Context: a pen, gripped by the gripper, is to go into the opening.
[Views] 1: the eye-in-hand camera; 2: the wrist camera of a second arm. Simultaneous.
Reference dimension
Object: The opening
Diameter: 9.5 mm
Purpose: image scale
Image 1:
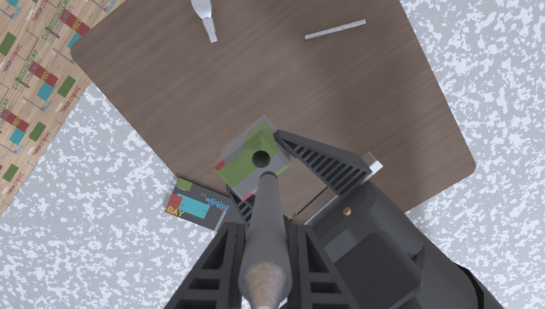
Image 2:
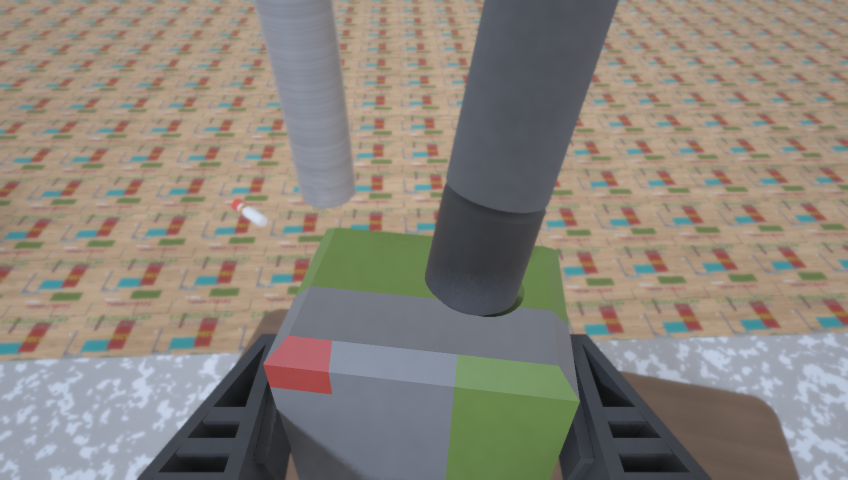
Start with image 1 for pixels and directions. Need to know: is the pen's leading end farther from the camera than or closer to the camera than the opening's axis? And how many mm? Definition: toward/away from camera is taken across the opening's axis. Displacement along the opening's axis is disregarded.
Farther, 8 mm
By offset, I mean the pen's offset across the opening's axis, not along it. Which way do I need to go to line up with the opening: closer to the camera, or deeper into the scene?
Closer to the camera.
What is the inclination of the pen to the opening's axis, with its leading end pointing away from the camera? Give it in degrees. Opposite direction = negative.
12
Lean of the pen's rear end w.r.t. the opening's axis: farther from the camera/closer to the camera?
Closer
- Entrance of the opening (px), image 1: [261, 159]
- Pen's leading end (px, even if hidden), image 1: [268, 179]
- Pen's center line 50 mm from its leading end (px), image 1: [267, 205]
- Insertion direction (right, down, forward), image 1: [0.00, -0.29, 0.96]
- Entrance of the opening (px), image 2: [485, 287]
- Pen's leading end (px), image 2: [468, 291]
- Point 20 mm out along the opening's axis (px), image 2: [505, 137]
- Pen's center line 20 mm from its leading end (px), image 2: [525, 85]
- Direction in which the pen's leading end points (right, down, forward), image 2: [-0.18, 0.85, 0.50]
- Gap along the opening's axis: 8 mm
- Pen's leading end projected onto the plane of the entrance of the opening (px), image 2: [463, 342]
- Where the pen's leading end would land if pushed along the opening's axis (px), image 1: [268, 174]
